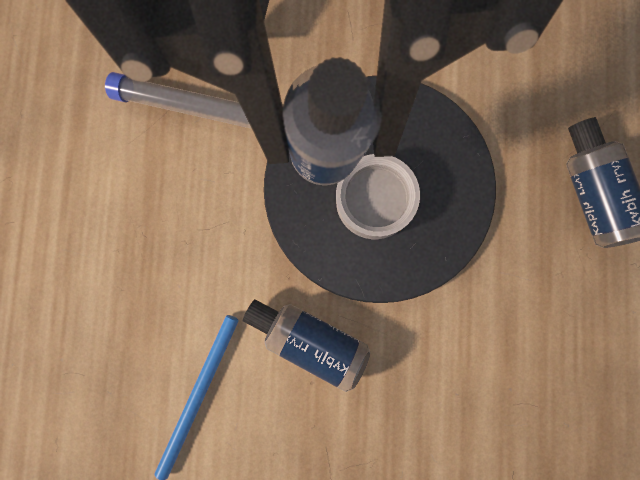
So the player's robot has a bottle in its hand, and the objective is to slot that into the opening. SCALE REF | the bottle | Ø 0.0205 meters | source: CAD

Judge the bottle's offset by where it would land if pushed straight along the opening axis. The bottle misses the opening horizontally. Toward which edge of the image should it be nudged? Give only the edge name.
right

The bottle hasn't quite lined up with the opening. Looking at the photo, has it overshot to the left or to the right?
It has overshot to the left.

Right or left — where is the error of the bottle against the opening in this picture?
Left

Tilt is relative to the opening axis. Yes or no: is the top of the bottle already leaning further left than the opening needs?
no

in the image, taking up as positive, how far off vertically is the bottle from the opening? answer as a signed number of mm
+5 mm

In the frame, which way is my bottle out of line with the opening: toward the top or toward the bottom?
top

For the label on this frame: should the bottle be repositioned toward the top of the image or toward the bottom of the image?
Bottom

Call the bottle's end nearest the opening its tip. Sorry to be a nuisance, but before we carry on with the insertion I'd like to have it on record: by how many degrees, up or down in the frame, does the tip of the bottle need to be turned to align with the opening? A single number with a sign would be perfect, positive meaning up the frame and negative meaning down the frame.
-5°

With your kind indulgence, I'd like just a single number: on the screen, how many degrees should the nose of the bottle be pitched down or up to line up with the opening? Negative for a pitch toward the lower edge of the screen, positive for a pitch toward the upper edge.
-5°

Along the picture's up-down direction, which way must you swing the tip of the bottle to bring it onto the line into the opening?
Downward
